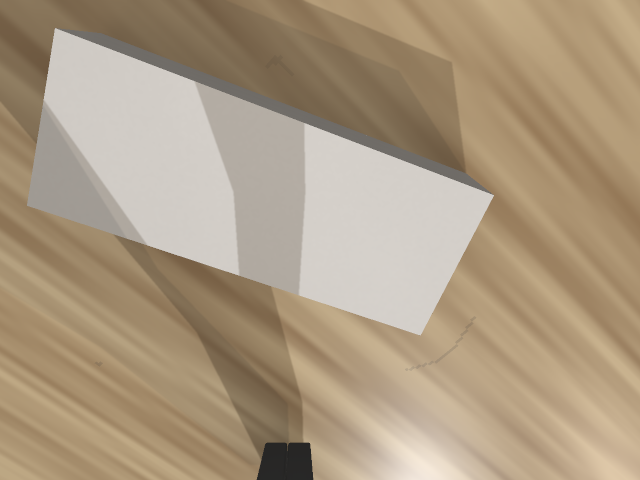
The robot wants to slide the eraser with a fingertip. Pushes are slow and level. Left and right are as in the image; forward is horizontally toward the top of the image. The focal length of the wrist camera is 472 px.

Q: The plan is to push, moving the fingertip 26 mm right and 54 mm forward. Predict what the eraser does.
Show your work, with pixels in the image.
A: The push goes from (288, 474) to (441, 217).
In the image, it goes mostly up.
The center of mass is at (264, 188).
The push's line passes right of the center of mass.
Pushing up, right of the center of mass, turns it counterclockwise.
Answer: It slides, and turns counterclockwise by about 35° (seen from above).
